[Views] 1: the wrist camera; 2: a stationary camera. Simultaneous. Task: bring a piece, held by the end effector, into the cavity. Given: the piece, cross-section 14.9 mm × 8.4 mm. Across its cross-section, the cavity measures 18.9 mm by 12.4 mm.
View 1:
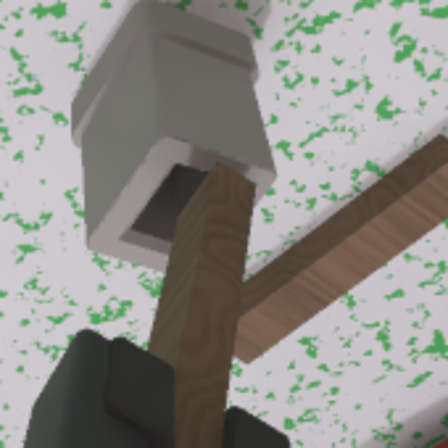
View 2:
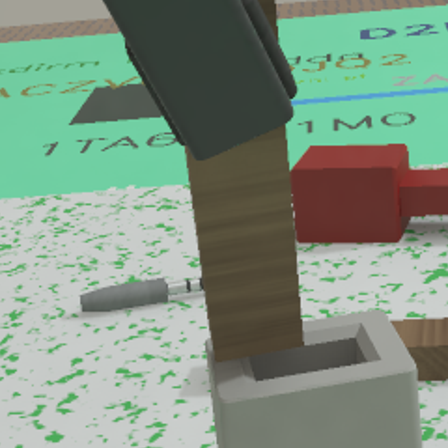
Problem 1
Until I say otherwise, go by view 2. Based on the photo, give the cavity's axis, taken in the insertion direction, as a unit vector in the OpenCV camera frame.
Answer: [0.08, 0.96, 0.26]
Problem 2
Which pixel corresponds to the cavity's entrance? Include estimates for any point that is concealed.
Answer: (306, 351)
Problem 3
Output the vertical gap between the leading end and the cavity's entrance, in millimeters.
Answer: 3 mm
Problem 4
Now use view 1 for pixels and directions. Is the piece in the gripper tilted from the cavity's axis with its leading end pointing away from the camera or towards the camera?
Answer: away
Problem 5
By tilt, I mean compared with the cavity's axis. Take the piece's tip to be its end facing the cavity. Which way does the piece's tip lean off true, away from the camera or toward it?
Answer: Away
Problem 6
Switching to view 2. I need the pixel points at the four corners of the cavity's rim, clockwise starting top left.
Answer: (246, 345), (354, 328), (369, 357), (255, 376)
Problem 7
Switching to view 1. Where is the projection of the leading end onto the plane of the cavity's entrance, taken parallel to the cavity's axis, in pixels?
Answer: (215, 189)
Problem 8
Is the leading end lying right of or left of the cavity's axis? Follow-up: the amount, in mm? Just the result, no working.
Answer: right, 7 mm
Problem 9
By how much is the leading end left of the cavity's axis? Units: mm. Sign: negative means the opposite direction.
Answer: -7
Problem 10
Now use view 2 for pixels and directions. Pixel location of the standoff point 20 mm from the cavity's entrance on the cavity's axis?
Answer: (295, 240)
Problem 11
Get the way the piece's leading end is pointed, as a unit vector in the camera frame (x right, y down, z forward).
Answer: [0.03, 0.83, 0.55]
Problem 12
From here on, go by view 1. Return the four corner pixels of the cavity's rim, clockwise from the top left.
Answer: (177, 169), (233, 188), (185, 253), (129, 236)
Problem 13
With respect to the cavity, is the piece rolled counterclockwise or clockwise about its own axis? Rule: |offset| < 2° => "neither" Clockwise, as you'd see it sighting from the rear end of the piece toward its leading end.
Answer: neither
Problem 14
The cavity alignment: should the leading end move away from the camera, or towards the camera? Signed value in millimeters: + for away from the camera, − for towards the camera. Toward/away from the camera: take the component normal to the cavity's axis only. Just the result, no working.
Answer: 4
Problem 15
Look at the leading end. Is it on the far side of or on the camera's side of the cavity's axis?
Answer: camera's side
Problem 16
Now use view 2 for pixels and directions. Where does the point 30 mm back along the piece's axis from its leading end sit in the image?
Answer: (240, 196)
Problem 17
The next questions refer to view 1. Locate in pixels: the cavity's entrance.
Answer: (181, 212)
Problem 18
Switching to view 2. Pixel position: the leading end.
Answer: (256, 338)
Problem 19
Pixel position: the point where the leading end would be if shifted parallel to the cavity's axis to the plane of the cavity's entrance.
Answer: (257, 352)
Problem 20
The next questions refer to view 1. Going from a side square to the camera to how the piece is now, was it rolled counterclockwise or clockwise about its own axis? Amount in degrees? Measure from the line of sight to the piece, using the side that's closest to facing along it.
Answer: clockwise, 21°
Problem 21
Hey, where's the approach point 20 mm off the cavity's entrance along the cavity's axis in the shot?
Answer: (195, 303)
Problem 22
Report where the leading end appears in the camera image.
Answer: (217, 199)
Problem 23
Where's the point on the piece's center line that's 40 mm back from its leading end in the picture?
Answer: (185, 365)
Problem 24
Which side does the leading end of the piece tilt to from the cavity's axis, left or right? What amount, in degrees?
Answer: right, 14°
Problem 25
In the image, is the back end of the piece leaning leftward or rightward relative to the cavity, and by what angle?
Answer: Leftward, 14°
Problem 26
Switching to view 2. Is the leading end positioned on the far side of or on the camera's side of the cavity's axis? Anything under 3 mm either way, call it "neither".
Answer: neither
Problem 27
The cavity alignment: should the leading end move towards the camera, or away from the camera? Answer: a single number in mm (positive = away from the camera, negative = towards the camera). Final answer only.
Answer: -2
